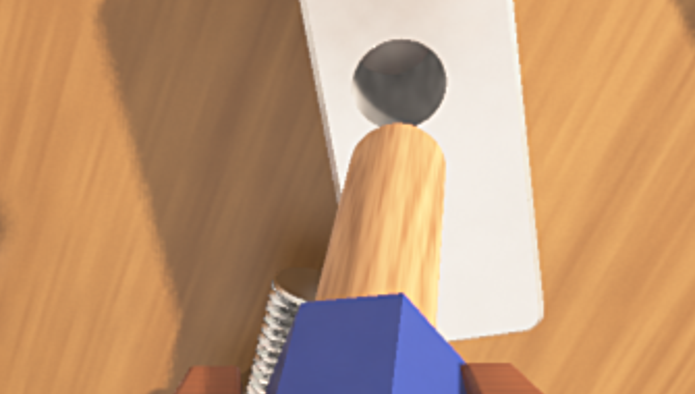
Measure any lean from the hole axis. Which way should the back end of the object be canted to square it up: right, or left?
It should be canted right.
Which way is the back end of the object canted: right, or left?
It's canted left.
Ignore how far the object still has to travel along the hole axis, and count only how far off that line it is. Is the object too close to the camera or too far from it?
Too far
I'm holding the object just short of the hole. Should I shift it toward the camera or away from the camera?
I should shift it toward the camera.
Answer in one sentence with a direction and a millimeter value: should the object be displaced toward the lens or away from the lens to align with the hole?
It should be displaced 0.9 mm toward the lens.
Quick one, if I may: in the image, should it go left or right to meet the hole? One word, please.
right
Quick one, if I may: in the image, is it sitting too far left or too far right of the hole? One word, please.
left
